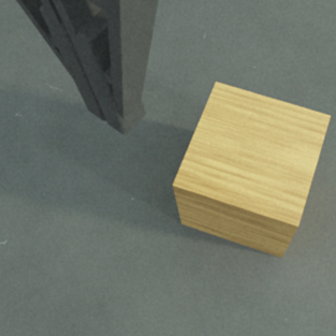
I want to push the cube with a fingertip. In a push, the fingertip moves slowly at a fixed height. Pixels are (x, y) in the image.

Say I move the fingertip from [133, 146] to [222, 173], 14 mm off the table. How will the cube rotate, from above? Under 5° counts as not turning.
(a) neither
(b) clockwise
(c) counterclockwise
a

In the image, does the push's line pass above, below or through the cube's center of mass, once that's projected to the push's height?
Through it

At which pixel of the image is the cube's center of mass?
[250, 174]

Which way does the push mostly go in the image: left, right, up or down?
right
